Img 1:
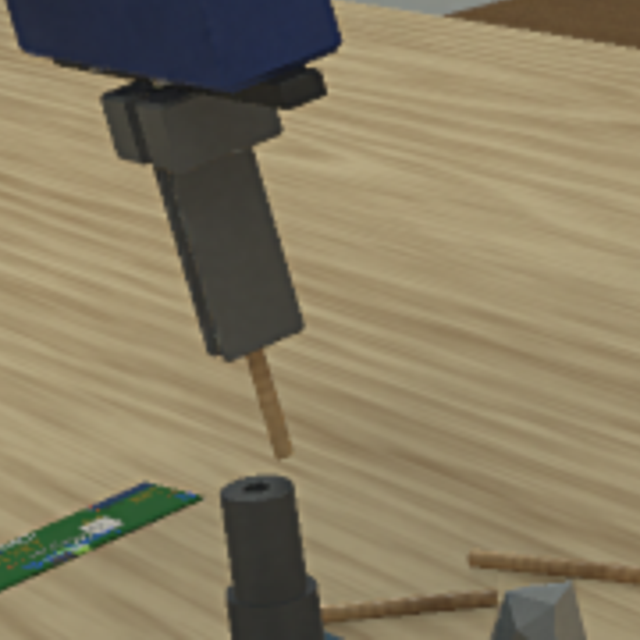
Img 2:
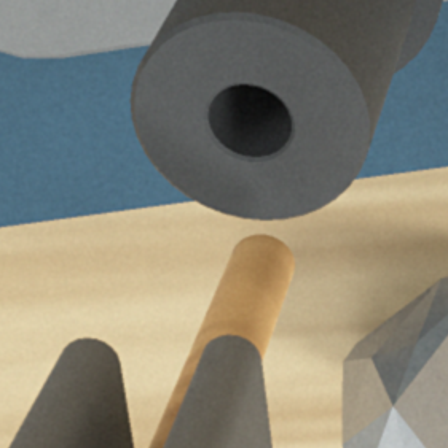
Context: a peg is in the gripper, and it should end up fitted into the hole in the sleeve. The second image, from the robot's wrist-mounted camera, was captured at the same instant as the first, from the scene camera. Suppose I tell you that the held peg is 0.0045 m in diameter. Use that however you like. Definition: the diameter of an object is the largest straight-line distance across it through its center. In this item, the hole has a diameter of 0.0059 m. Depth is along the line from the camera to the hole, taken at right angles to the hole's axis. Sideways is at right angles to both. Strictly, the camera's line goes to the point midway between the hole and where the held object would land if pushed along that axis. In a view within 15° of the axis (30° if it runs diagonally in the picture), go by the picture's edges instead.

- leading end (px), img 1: (284, 455)
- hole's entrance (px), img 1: (256, 487)
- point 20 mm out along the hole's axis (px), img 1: (243, 401)
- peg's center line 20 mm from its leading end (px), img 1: (260, 371)
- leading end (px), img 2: (262, 262)
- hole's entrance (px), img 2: (249, 123)
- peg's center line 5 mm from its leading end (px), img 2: (249, 296)
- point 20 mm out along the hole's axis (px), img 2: (175, 286)
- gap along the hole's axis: 5.0 mm
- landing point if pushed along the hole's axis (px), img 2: (277, 224)
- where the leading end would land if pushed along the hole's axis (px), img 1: (287, 476)
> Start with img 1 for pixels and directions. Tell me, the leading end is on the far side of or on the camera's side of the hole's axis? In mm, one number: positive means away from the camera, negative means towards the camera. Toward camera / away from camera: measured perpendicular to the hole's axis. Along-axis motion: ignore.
+4.4
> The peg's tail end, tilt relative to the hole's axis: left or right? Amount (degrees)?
left, 7.9°
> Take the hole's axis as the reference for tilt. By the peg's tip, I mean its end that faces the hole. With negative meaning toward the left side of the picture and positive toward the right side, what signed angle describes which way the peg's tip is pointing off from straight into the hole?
+7.9°
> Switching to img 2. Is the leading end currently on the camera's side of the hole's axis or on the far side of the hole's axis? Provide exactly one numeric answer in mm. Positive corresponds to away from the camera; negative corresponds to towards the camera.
+7.2
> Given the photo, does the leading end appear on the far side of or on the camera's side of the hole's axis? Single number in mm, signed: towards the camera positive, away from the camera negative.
-7.2
